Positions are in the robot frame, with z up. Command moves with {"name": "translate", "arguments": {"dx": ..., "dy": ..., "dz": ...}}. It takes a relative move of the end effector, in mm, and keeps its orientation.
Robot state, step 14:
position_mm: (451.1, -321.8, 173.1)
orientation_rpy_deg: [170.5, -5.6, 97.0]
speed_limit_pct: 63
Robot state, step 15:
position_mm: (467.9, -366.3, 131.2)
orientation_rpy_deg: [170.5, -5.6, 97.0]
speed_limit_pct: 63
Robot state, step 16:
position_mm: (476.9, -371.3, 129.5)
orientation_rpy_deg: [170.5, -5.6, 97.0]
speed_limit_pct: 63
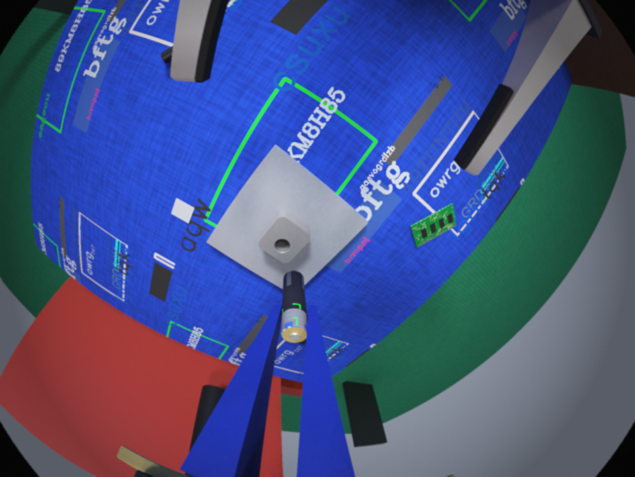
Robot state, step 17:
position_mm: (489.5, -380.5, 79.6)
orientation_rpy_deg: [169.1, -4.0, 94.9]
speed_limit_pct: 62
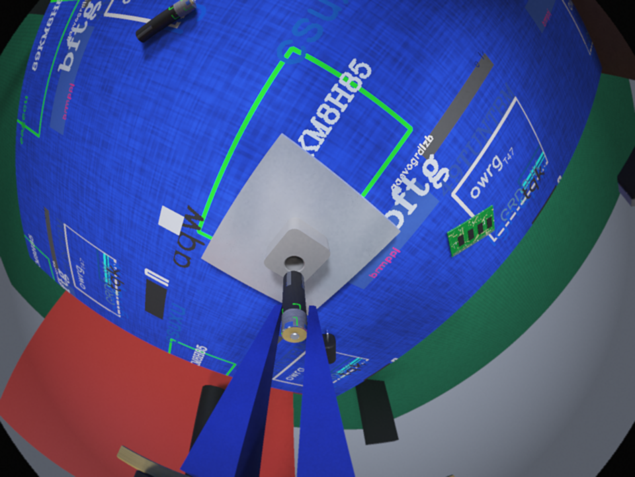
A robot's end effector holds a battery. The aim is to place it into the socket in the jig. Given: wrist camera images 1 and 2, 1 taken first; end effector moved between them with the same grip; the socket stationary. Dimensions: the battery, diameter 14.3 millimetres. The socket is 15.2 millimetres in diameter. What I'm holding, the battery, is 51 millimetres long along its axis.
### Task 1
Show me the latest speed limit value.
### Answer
62%

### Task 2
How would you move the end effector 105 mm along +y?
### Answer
{"name": "translate", "arguments": {"dx": 0.0, "dy": 105.0, "dz": 0.0}}

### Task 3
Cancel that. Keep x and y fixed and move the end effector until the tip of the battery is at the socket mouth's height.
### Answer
{"name": "translate", "arguments": {"dx": 0.0, "dy": 0.0, "dz": -22.1}}
